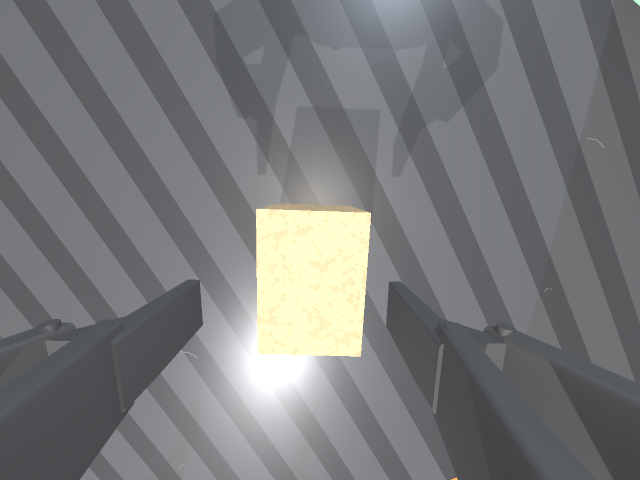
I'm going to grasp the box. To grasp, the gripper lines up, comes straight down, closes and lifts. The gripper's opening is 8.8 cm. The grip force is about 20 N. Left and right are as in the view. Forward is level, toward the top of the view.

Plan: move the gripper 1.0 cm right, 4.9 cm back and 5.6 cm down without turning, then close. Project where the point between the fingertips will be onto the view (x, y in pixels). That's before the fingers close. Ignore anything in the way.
(316, 334)

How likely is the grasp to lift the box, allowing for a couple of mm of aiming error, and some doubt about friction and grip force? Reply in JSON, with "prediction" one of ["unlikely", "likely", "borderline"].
{"prediction": "unlikely"}
